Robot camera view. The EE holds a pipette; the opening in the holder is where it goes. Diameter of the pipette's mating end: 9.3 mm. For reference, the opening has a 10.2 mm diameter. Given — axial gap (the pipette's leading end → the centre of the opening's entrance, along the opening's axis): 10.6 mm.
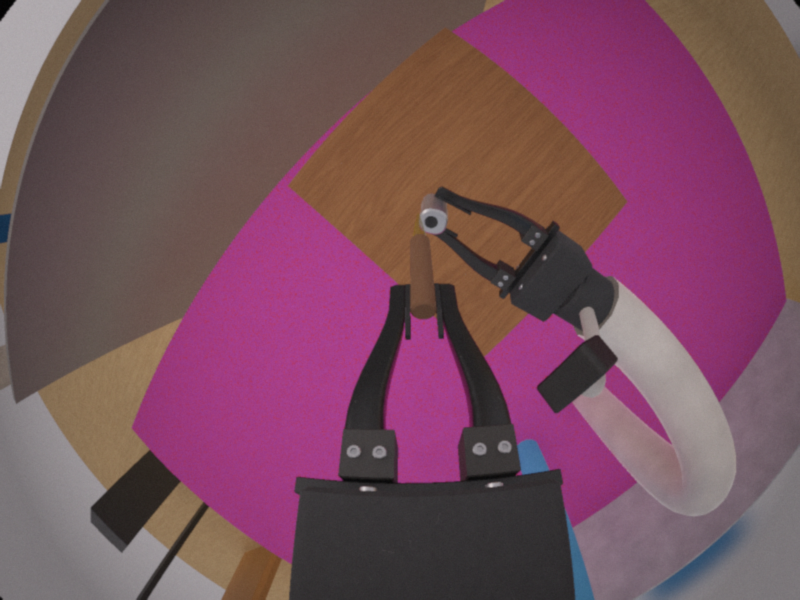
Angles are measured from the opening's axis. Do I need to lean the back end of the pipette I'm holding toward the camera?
Yes.
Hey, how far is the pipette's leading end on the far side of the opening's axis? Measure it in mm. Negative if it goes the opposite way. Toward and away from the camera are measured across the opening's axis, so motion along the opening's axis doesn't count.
-9.7
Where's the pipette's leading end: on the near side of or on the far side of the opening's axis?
Near side
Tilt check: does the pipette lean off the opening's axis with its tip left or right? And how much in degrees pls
6° left
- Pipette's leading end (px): (418, 214)
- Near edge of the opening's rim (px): (431, 215)
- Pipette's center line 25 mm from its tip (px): (419, 232)
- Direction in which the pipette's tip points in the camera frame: [0.01, -0.71, 0.71]
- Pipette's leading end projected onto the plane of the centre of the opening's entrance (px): (419, 208)
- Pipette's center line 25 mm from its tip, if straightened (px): (415, 228)
